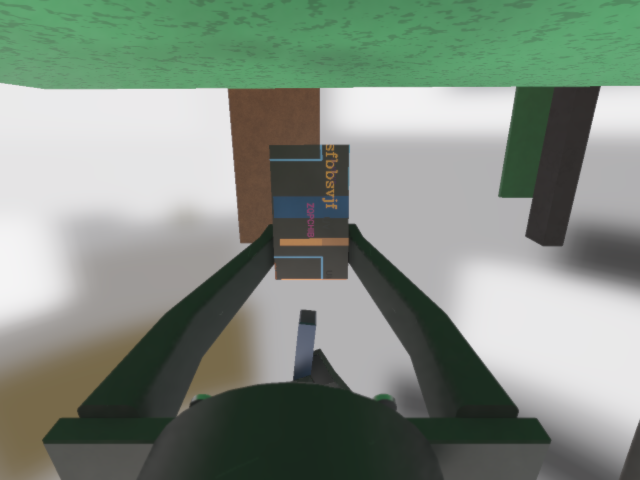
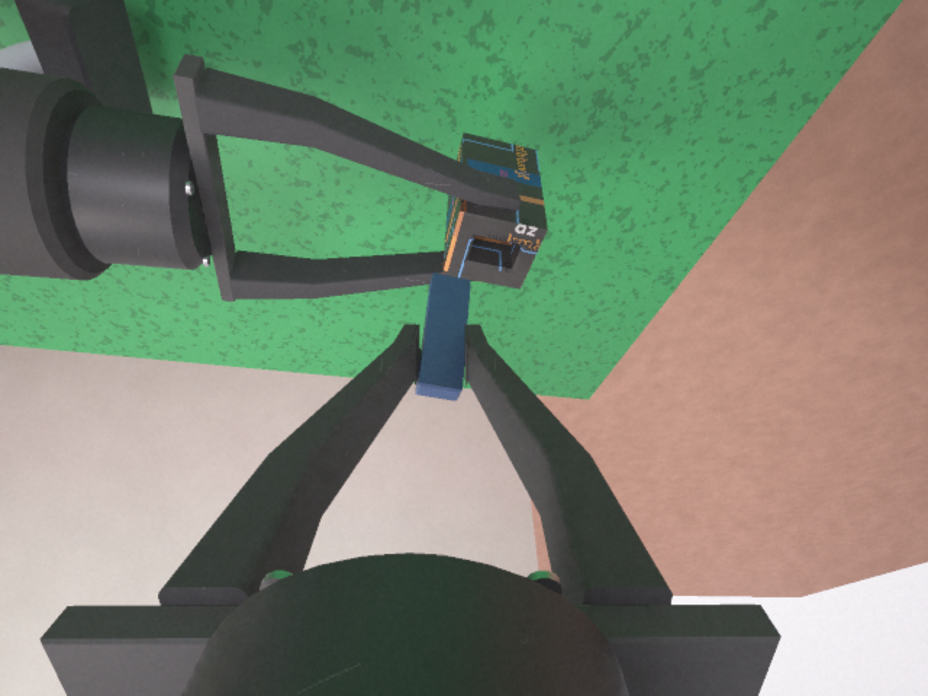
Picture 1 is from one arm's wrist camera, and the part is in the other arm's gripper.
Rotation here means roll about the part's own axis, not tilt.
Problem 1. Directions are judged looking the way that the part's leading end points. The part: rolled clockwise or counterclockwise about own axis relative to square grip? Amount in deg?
Clockwise, 13°

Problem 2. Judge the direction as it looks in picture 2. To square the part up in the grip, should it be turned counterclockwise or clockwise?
Counterclockwise

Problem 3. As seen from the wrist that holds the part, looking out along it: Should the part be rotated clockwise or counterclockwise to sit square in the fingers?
Counterclockwise

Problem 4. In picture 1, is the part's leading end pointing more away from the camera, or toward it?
Toward

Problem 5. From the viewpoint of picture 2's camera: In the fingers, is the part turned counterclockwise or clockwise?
Clockwise
